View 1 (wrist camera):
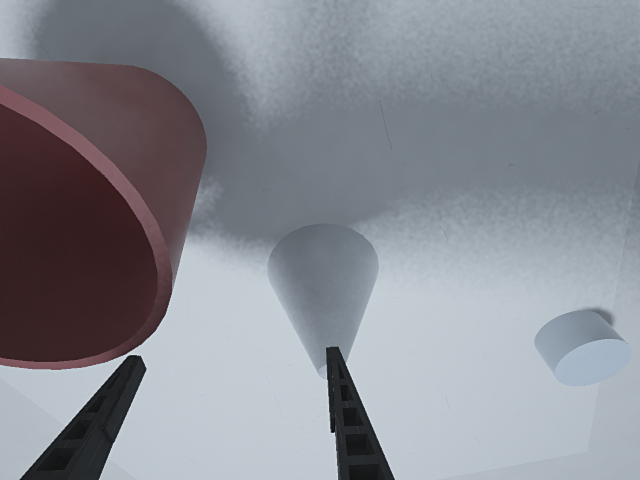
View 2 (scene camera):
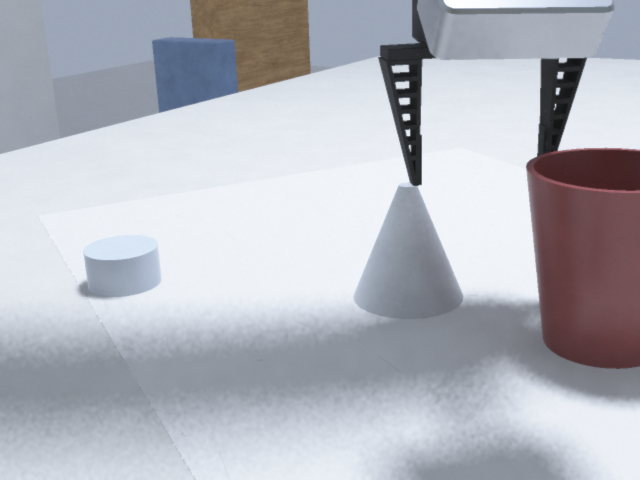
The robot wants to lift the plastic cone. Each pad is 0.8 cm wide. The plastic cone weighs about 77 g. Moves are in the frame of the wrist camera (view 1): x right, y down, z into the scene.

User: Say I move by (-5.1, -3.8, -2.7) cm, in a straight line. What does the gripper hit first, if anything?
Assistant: The cup
